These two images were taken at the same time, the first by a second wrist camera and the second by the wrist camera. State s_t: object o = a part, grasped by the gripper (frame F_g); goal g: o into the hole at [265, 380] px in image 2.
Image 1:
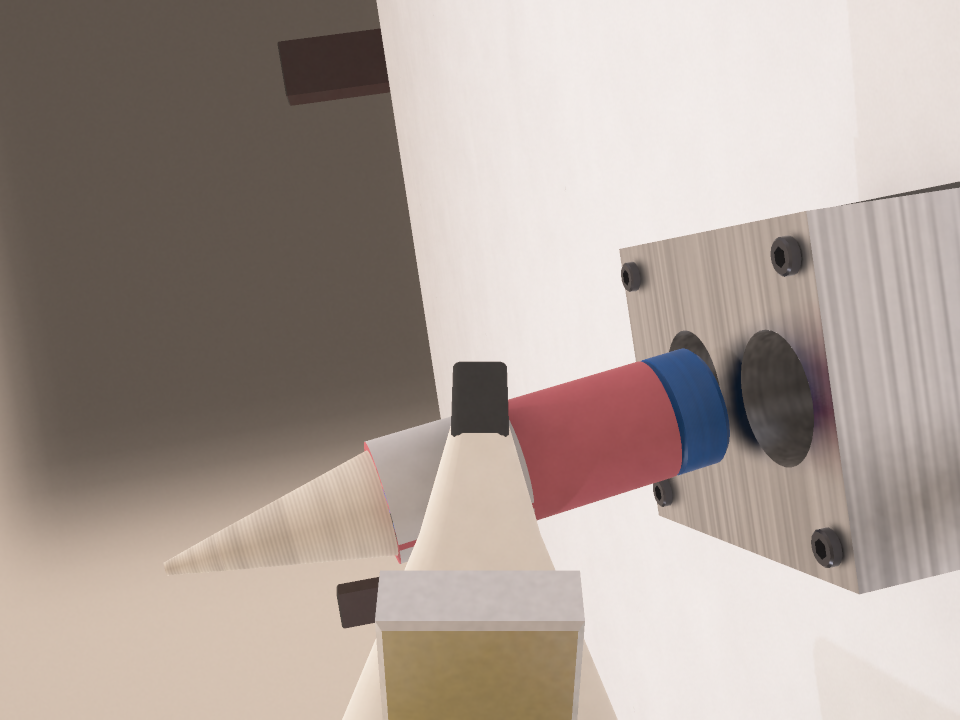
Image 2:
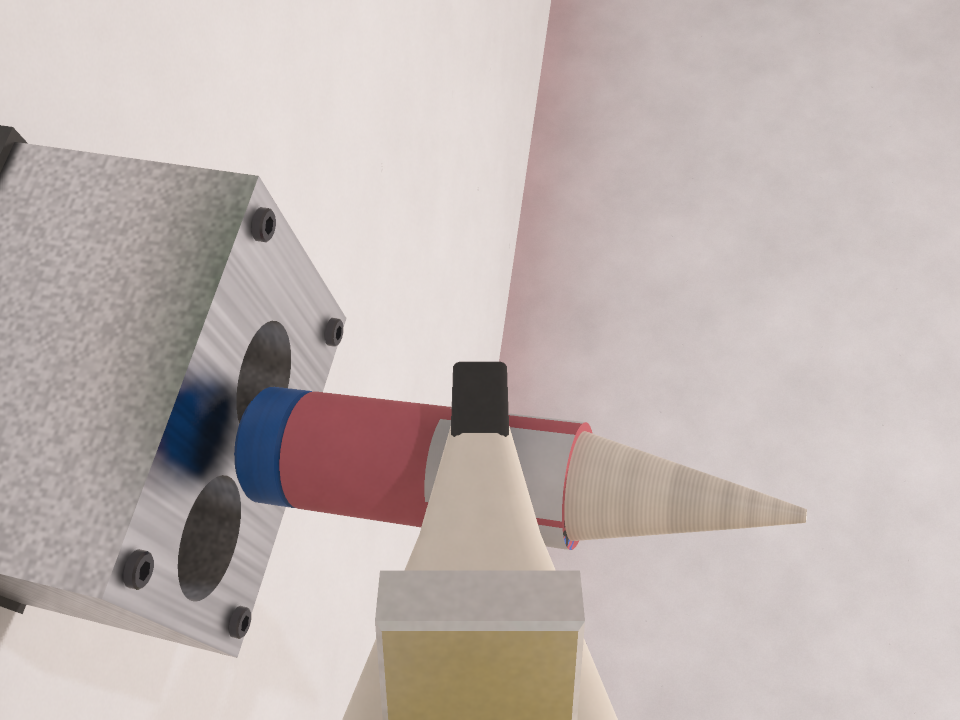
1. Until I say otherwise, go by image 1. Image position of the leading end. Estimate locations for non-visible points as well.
[703, 404]

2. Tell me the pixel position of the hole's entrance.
[693, 389]

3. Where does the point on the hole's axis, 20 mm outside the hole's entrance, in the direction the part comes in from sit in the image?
[583, 410]

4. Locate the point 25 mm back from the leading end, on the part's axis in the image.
[557, 449]

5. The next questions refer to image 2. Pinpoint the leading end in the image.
[262, 443]

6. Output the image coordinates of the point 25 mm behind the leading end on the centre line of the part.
[403, 462]

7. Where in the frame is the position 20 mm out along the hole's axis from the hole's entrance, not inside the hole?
[376, 400]

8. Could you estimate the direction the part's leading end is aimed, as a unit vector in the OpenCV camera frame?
[-0.94, -0.09, 0.32]

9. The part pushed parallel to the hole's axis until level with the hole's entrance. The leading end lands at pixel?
[241, 439]

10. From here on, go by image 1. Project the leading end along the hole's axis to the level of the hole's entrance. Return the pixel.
[724, 400]

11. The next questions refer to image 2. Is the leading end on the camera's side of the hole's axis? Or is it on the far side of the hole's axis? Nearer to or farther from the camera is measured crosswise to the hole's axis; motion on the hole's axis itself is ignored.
camera's side

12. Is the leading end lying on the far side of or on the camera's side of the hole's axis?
camera's side

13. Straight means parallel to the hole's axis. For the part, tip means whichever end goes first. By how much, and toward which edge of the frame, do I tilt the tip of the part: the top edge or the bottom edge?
4° toward the top edge

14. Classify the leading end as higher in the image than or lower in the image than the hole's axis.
lower

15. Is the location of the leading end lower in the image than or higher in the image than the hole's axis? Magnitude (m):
0.0104 m lower

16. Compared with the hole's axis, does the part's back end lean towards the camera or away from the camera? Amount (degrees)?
5° towards

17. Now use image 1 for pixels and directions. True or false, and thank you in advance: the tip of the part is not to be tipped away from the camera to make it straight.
False

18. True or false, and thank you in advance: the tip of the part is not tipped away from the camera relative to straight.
True

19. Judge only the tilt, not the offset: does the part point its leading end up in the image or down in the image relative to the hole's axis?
up

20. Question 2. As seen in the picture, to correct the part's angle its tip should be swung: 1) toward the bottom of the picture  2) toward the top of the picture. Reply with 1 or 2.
1
